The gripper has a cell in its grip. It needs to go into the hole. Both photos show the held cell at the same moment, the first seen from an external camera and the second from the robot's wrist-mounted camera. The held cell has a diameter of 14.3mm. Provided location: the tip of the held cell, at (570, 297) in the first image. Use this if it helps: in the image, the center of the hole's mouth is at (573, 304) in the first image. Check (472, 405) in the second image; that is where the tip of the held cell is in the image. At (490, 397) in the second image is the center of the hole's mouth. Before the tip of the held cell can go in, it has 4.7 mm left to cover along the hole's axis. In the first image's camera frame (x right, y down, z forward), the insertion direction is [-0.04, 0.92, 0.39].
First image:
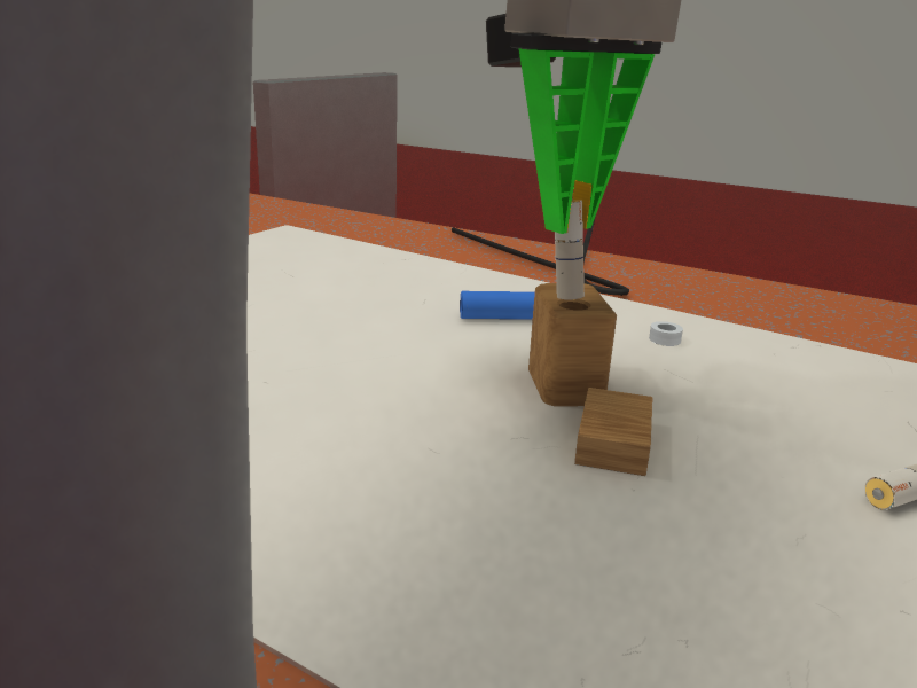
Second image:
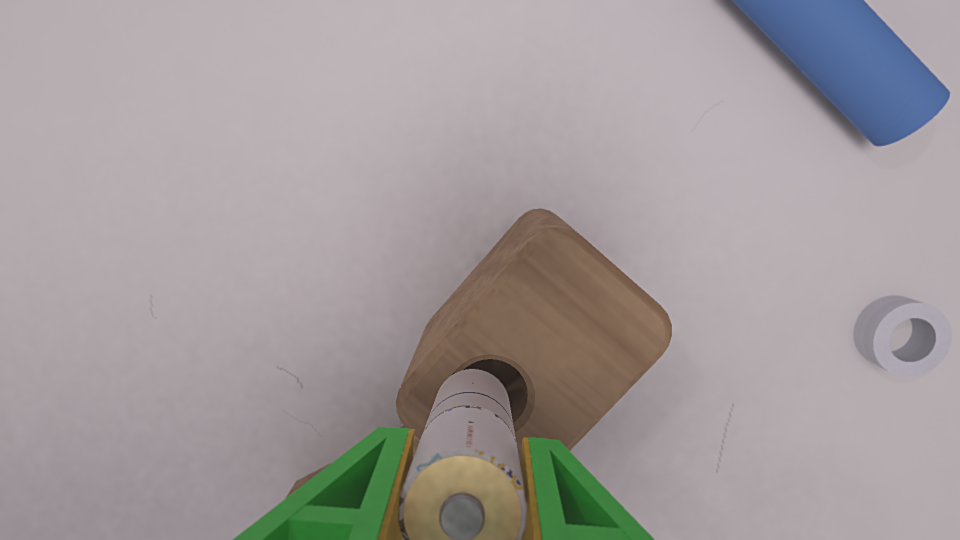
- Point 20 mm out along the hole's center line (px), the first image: (577, 268)
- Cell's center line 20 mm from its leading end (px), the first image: (569, 259)
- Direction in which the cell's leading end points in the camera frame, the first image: [0.07, 0.96, 0.28]
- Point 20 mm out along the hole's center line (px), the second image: (489, 443)
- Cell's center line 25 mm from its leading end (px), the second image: (468, 444)
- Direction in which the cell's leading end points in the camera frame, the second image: [0.01, -0.01, 1.00]
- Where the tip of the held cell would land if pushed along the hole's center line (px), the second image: (473, 396)
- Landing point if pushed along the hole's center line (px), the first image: (569, 305)
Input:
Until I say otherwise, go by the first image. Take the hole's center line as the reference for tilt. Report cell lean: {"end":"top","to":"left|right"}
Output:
{"end":"top","to":"left"}
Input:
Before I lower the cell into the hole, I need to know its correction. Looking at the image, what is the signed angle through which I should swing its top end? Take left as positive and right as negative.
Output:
-7°
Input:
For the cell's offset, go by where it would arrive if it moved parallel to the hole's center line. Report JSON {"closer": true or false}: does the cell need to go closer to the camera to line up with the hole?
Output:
{"closer": false}
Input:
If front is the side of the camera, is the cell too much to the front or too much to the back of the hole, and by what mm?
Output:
Too much to the front, 2.7 mm.
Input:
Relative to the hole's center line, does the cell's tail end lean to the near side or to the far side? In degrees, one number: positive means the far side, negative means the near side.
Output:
6
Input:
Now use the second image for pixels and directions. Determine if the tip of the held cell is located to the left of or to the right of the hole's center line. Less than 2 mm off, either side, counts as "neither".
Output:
Left
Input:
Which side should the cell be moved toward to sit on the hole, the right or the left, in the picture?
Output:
right
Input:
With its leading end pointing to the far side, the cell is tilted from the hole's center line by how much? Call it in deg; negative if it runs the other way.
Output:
10
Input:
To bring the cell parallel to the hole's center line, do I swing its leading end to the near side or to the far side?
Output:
Near side
